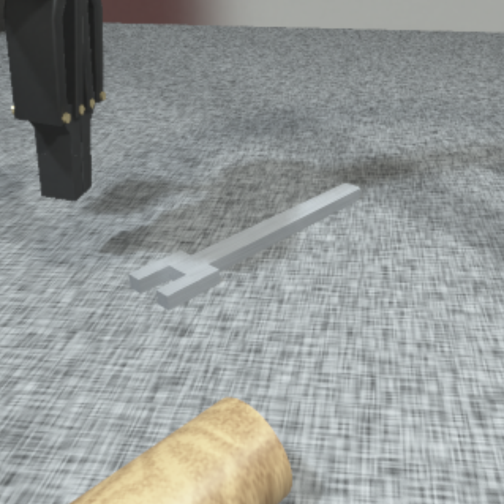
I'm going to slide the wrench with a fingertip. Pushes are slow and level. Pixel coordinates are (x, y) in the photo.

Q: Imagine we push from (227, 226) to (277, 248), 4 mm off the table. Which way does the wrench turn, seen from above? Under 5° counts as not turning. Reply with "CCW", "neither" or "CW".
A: CCW
